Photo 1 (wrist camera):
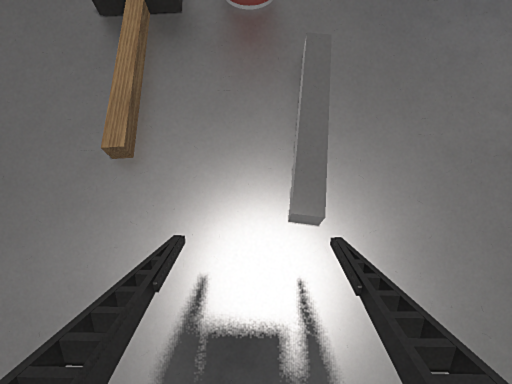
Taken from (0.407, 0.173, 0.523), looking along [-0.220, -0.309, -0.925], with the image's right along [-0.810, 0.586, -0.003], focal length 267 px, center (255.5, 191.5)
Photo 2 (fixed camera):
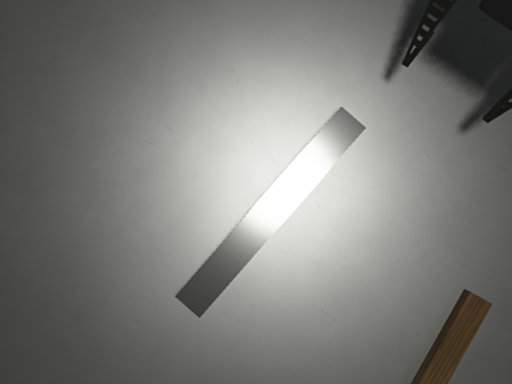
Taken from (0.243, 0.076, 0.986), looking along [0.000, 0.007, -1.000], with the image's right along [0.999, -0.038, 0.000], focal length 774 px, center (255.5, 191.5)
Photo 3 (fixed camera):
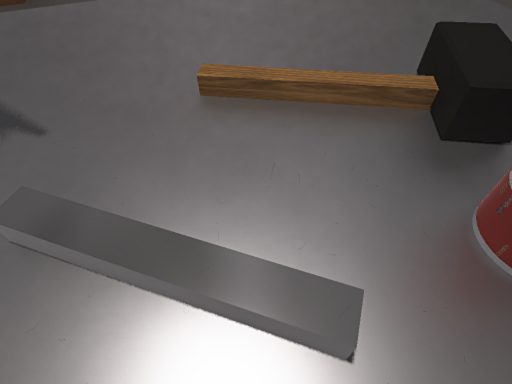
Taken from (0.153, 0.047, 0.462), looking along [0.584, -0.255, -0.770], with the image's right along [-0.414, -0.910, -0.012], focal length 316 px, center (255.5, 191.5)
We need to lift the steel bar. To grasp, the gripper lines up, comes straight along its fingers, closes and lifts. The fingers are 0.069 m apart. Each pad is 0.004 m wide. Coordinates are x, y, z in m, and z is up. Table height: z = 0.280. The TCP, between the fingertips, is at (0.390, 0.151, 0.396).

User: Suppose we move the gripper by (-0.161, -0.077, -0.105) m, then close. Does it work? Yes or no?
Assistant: No

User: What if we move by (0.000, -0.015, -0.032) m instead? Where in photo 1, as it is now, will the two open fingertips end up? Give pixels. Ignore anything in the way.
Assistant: (186, 230) and (300, 232)

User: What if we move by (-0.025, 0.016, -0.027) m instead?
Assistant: (249, 245) and (369, 247)

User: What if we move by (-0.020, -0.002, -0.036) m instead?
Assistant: (225, 230) and (337, 231)

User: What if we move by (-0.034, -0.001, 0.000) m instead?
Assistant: (241, 198) and (377, 199)
